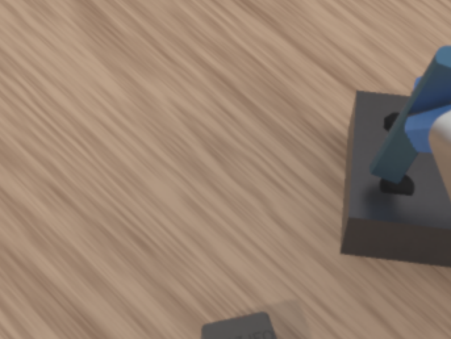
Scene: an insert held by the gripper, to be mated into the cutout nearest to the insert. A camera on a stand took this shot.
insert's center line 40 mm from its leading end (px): x=438, y=86

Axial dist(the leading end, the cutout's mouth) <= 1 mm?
no
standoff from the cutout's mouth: 6.5 mm
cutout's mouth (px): x=397, y=186
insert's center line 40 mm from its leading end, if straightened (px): x=409, y=83

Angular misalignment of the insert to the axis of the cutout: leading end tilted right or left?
left

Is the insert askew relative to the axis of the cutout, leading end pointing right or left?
left
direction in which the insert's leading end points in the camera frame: [-0.17, 0.56, 0.81]
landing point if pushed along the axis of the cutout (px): x=382, y=184
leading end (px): x=385, y=171

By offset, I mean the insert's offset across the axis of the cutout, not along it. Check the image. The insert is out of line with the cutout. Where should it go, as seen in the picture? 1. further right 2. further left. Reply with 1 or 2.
1

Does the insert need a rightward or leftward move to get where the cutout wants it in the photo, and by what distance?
Rightward, 4.2 mm
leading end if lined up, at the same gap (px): x=400, y=173
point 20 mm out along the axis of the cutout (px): x=408, y=145
